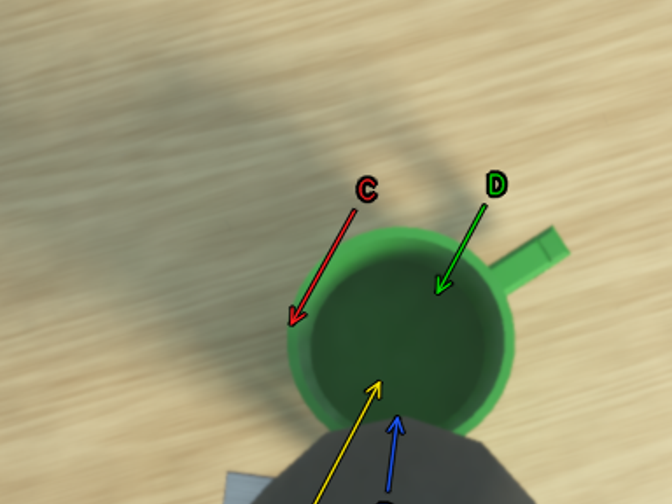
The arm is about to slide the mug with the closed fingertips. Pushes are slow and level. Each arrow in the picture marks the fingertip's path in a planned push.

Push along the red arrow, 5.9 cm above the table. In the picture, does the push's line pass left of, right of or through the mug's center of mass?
Left of it

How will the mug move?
It slides, and turns counterclockwise by about 30° (seen from above).
